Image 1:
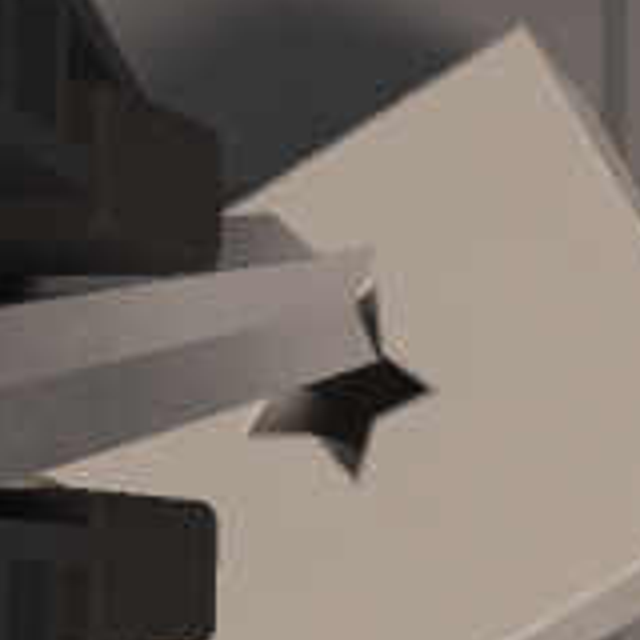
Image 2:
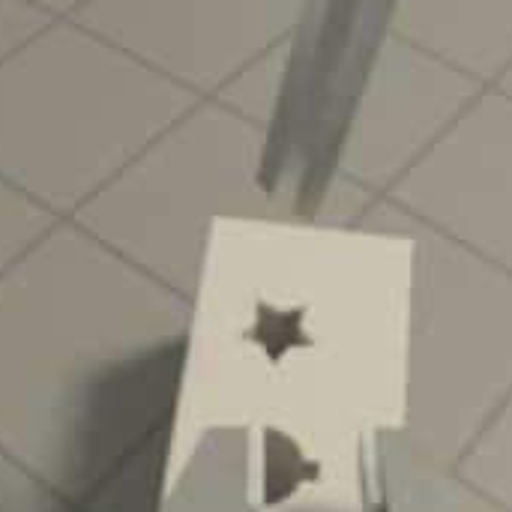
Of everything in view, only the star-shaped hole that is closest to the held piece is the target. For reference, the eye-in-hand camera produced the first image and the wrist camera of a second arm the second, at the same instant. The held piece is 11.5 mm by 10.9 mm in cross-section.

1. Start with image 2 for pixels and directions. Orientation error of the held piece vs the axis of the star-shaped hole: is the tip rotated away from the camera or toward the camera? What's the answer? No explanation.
away

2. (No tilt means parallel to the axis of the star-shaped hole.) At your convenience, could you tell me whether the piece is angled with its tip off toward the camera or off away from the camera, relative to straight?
Away

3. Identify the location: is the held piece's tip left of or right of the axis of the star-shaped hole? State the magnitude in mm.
right, 0.3 mm

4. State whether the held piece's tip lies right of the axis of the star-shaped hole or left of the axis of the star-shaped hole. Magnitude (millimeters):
right, 0.3 mm

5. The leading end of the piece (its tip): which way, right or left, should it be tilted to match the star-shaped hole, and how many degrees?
Right, 8°

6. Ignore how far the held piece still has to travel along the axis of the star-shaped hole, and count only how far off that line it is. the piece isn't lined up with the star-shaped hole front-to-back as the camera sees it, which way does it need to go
forward, toward the camera
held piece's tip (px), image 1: (302, 303)
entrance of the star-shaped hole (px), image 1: (331, 381)
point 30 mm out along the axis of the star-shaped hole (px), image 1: (233, 340)
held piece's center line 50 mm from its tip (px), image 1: (104, 347)
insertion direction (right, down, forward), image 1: [0.22, 0.02, 0.98]
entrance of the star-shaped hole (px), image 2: (277, 329)
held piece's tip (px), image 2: (291, 196)
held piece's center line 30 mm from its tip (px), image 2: (334, 61)
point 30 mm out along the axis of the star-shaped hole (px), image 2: (287, 214)
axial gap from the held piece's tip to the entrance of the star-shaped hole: 28.9 mm
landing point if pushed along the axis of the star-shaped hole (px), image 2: (280, 307)
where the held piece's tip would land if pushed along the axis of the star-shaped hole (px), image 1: (389, 347)
